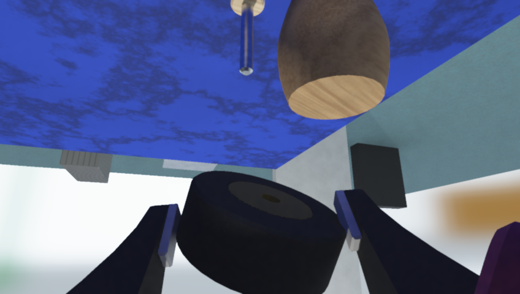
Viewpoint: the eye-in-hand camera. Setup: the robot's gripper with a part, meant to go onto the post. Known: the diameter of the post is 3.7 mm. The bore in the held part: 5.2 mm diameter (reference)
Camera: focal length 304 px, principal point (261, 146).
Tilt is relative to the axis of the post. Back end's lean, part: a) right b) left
b
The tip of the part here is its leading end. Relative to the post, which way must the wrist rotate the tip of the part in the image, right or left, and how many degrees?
Left, 17.1 degrees
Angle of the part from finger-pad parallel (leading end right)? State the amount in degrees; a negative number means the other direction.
21.5
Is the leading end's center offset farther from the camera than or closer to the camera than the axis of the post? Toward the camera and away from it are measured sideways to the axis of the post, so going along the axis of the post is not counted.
farther
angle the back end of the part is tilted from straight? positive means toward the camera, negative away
-26.8°
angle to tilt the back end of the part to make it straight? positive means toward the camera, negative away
+26.8°
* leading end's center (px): (270, 198)
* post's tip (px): (246, 73)
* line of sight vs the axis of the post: 57.5 degrees
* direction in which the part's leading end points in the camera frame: [0.30, -0.95, -0.13]
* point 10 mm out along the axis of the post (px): (245, 105)
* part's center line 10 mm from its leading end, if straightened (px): (270, 239)
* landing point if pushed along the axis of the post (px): (269, 77)
